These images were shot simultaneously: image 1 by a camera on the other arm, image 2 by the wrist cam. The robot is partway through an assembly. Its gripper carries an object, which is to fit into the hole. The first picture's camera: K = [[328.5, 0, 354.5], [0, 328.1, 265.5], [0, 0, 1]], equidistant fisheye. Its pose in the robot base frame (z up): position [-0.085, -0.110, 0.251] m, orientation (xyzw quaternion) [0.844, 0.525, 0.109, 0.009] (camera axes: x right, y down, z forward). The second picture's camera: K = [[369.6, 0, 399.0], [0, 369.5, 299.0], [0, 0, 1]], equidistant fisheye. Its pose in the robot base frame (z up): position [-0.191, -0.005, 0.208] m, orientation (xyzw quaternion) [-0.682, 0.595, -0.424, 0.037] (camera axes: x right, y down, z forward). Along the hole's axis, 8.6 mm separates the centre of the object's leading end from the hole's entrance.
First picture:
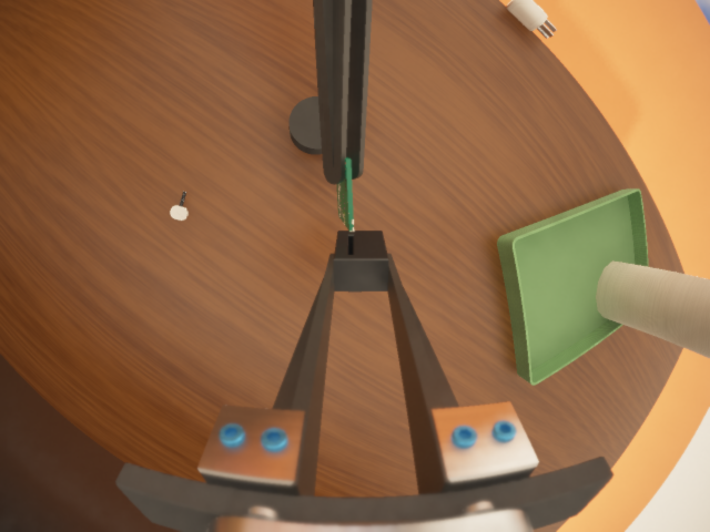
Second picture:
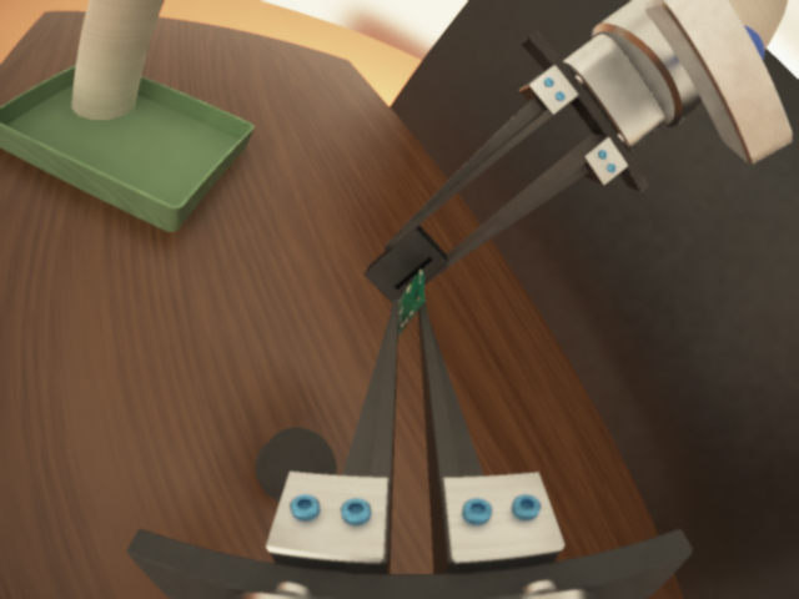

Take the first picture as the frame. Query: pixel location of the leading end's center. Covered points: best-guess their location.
(345, 223)
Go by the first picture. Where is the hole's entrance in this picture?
(350, 244)
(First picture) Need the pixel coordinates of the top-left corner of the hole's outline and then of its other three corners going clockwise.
(348, 234), (353, 234), (353, 254), (347, 254)
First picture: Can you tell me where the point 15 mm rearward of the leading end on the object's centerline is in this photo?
(344, 192)
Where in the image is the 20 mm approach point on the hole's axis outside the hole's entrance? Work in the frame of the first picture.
(350, 202)
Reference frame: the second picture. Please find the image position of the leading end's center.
(408, 289)
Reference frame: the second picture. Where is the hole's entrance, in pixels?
(413, 274)
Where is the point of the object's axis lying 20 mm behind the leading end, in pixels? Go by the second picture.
(407, 308)
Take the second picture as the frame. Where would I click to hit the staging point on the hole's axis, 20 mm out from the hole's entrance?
(411, 289)
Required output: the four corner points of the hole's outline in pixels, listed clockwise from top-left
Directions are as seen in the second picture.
(394, 287), (429, 257), (433, 260), (397, 290)
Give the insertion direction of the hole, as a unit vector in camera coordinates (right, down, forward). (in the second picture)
[0.08, -0.41, 0.91]
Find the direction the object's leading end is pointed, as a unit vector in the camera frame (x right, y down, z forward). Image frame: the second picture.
[0.05, -0.44, 0.90]
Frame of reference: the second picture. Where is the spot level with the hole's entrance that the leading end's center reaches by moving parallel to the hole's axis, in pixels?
(409, 283)
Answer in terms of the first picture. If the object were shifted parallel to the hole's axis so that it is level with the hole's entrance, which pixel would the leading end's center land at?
(345, 240)
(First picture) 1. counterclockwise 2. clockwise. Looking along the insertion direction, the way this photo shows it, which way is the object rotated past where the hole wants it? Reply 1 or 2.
1
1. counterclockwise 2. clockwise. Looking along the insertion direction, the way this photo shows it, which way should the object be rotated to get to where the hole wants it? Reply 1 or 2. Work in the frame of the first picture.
2
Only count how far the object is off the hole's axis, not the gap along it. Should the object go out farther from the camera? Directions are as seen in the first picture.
No
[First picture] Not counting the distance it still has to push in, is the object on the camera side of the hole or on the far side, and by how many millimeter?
On the far side, 5 mm.
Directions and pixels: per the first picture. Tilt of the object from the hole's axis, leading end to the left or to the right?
right
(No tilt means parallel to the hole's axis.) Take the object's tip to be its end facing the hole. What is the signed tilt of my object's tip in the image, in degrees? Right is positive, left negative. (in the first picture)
2°
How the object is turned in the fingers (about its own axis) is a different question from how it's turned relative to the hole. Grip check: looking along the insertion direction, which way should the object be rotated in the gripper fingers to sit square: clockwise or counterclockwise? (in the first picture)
Counterclockwise
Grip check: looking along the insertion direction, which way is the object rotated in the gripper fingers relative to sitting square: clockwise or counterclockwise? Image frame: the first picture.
Clockwise
